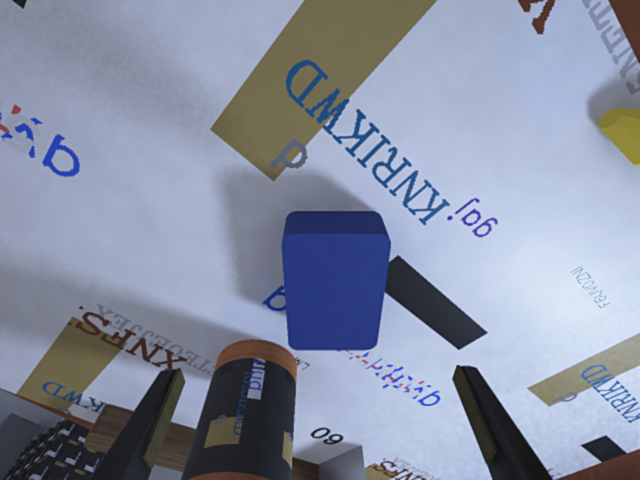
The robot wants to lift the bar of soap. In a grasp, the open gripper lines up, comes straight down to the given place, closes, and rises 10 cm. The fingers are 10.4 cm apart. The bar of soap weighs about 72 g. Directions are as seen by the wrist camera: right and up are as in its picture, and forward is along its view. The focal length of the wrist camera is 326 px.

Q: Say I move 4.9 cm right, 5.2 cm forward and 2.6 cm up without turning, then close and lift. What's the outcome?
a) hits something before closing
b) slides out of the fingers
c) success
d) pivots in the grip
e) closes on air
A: a

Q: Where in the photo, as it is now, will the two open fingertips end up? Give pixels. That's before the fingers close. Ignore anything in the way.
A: (314, 287) and (505, 285)

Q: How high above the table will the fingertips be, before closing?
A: 1.2 cm

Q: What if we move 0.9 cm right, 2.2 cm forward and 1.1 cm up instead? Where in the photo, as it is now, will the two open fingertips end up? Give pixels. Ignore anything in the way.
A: (223, 330) and (452, 327)
